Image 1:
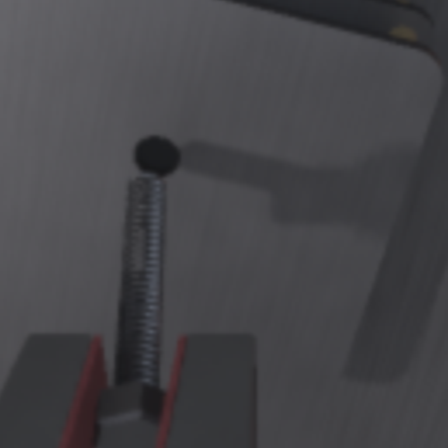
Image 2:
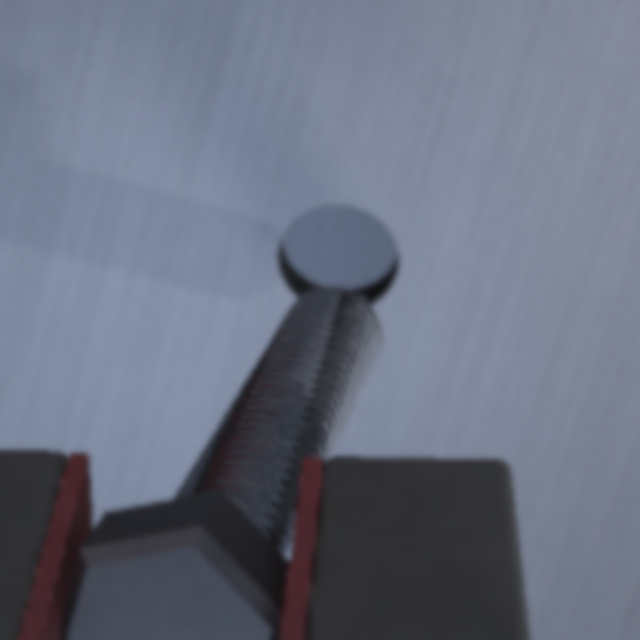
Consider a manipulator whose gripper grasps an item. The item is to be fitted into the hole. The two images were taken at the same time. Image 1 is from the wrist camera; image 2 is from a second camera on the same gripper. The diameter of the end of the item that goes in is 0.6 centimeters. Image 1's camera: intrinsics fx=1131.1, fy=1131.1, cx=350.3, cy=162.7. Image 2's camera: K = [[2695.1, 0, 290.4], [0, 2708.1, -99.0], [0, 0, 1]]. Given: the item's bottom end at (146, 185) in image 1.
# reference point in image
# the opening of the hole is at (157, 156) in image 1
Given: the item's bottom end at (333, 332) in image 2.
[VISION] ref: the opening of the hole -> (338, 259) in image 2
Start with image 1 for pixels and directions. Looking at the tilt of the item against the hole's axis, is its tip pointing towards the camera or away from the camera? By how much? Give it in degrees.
towards, 10°
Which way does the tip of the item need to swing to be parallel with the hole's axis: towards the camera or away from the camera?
away
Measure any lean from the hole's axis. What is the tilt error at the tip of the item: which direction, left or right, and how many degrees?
Left, 9°
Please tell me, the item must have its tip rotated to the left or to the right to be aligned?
To the right.
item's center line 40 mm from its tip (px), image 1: (135, 407)
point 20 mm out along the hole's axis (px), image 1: (136, 226)
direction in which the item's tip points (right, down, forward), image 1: [-0.10, -0.67, 0.73]
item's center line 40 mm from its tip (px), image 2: (189, 602)
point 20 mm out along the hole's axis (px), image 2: (317, 435)
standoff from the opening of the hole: 8.8 mm
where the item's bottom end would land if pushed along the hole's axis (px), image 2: (342, 260)
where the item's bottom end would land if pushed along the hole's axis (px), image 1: (155, 156)
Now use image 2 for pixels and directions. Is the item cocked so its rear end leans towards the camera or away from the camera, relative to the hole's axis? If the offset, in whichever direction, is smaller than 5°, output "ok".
towards
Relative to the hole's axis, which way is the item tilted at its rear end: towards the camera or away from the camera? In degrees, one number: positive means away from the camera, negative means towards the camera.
-12
